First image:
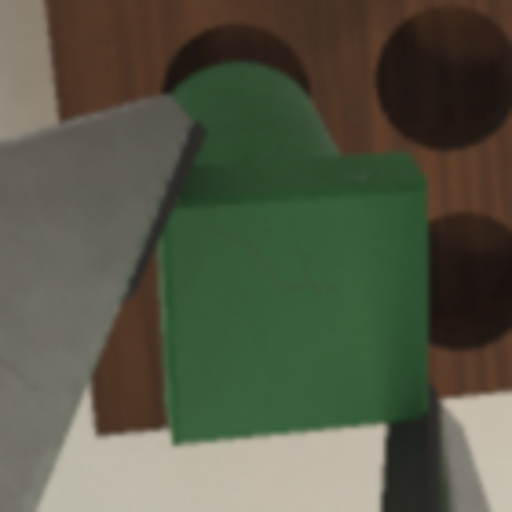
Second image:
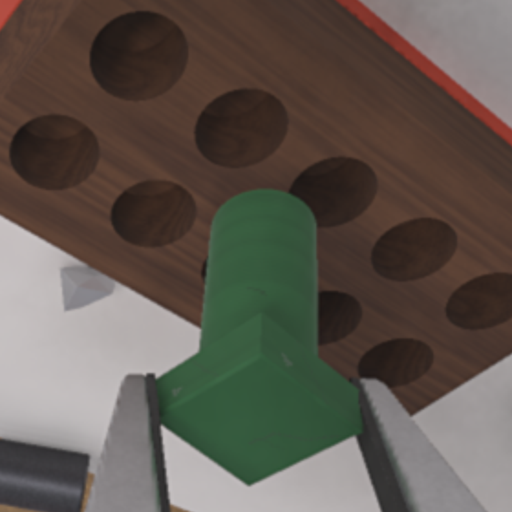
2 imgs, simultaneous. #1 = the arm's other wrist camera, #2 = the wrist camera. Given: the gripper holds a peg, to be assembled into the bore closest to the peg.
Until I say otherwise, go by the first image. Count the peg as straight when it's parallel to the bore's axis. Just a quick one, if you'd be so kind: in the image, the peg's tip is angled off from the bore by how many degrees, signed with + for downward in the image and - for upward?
-8°

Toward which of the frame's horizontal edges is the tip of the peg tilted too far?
Toward the top edge

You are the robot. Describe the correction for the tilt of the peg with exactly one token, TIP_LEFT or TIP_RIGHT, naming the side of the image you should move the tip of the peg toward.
TIP_RIGHT

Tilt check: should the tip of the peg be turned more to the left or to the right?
right
